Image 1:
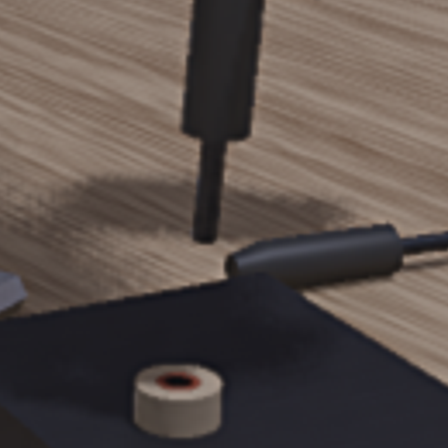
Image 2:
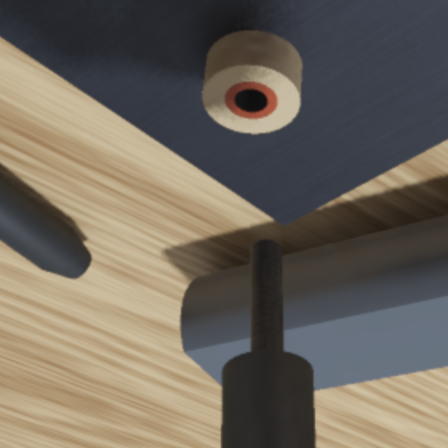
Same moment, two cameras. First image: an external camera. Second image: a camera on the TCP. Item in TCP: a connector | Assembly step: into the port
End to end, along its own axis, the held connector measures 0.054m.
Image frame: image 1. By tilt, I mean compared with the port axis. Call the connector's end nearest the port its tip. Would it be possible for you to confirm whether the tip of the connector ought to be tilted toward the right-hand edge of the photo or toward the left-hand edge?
It ought to be tilted toward the right-hand edge.

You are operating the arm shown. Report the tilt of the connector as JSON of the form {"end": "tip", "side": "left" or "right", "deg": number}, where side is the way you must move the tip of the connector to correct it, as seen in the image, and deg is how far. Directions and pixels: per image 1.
{"end": "tip", "side": "right", "deg": 4}

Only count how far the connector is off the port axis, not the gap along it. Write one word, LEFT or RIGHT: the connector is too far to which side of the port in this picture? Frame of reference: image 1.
RIGHT

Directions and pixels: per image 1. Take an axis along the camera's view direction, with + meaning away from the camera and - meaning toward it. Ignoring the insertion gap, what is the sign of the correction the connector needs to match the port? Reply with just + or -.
+

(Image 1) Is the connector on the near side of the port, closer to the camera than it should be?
Yes
